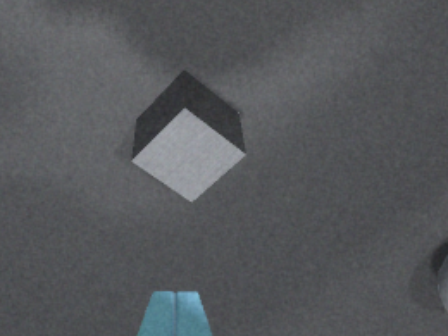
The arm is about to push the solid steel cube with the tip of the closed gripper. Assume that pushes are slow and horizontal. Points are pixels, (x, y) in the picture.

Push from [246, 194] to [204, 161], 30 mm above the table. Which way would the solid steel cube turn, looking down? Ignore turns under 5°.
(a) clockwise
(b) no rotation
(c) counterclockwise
b
